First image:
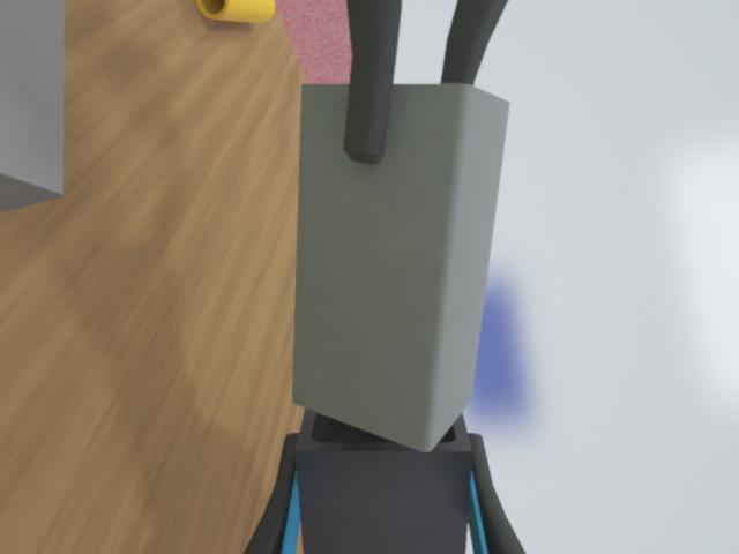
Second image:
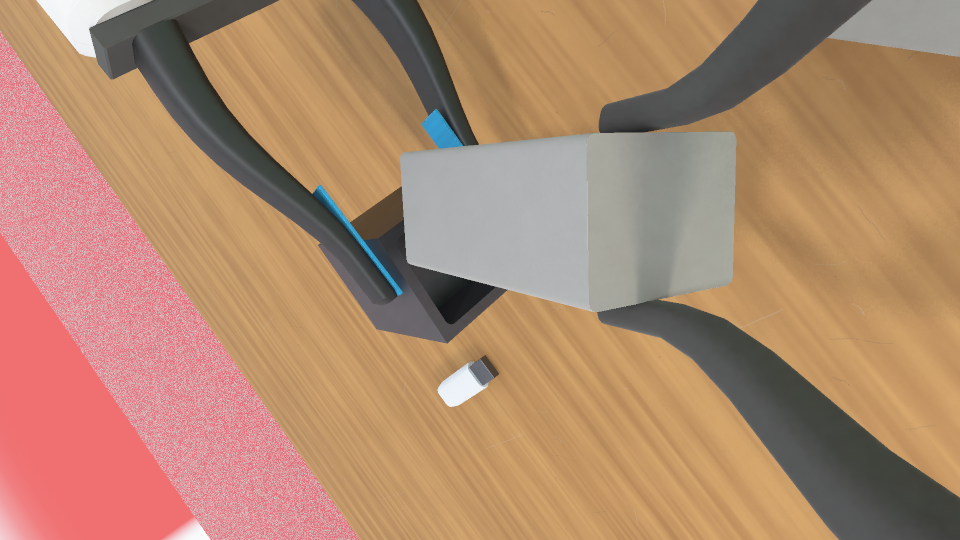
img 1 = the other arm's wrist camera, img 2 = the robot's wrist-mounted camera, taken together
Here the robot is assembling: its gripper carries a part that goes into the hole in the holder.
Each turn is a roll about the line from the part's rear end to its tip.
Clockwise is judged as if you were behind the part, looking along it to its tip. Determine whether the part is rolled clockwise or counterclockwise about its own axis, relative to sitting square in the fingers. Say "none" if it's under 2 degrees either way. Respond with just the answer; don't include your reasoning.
Counterclockwise
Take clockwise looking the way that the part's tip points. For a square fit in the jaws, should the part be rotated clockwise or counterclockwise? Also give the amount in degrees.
4 degrees clockwise
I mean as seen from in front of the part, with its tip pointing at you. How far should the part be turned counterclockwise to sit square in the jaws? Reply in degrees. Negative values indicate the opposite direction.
4
